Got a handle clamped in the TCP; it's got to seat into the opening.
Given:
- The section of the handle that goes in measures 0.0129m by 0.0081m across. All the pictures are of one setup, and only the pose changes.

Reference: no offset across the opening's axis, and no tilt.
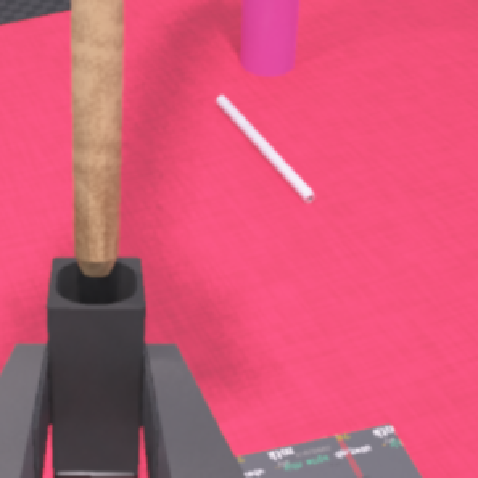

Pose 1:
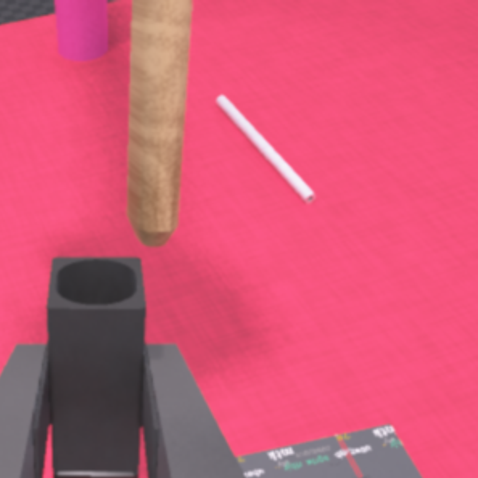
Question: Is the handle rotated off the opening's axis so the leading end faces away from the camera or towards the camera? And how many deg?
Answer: 0 deg
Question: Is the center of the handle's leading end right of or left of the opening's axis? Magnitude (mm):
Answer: right, 10 mm
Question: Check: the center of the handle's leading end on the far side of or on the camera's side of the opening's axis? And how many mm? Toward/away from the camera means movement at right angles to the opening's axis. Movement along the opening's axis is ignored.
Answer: far side, 10 mm
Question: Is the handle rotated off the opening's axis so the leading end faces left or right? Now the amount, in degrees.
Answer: 0 deg
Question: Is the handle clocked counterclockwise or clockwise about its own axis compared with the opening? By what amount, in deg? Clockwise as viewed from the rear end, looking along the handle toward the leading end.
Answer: counterclockwise, 17 deg
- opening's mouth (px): (96, 281)
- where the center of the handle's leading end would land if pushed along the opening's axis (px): (150, 259)
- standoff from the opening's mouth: 4 mm

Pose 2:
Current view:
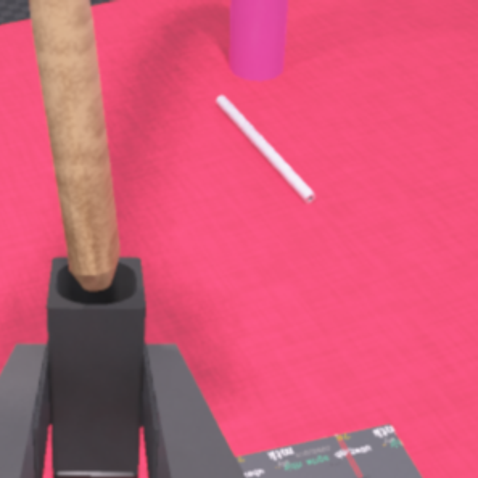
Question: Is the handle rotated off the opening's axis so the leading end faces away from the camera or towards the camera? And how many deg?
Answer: towards, 1 deg
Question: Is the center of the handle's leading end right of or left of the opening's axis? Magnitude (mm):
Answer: 0 mm
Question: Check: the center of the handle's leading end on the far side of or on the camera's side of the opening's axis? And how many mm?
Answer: camera's side, 6 mm
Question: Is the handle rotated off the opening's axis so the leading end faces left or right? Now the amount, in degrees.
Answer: right, 8 deg
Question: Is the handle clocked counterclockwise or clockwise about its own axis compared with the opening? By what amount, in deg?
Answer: clockwise, 9 deg
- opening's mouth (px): (96, 281)
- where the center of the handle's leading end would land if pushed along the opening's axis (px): (98, 296)
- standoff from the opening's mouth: 3 mm

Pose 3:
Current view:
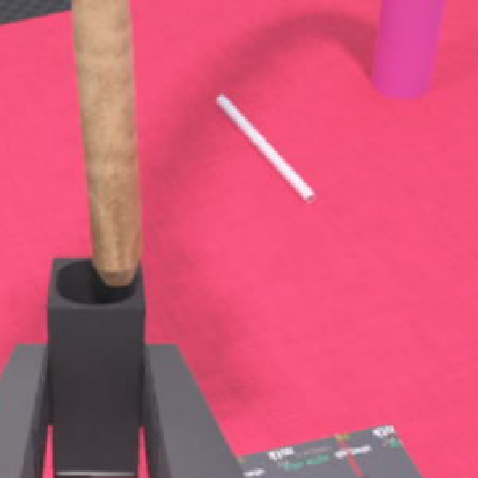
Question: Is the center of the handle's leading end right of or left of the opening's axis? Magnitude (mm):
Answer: right, 4 mm
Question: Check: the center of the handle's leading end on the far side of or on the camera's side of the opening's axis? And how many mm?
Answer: camera's side, 3 mm
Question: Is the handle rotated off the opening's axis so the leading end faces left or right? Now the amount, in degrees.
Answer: right, 5 deg
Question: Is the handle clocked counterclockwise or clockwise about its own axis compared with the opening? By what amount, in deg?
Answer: clockwise, 11 deg
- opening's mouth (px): (96, 281)
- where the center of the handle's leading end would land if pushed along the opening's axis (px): (119, 287)
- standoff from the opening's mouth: 2 mm

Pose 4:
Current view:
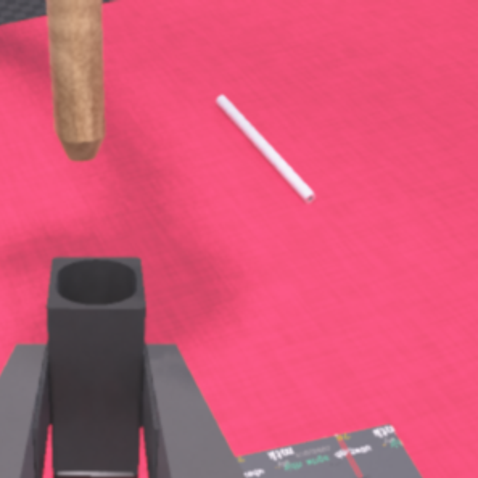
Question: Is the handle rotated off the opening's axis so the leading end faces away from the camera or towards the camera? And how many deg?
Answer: 0 deg
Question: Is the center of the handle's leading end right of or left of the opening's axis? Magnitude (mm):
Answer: left, 3 mm
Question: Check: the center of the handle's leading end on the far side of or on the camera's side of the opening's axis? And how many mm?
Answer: far side, 4 mm
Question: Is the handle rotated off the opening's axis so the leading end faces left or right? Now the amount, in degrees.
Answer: right, 2 deg
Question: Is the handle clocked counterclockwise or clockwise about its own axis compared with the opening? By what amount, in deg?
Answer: counterclockwise, 10 deg
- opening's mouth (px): (96, 281)
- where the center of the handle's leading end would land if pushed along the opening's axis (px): (81, 271)
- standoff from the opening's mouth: 22 mm
